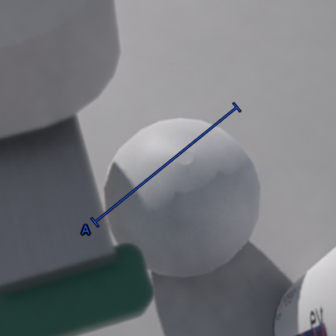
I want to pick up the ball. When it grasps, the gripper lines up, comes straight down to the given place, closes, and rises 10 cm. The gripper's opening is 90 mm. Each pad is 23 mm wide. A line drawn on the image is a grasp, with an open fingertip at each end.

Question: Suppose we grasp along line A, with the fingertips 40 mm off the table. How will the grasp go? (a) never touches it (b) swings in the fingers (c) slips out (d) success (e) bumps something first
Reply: d
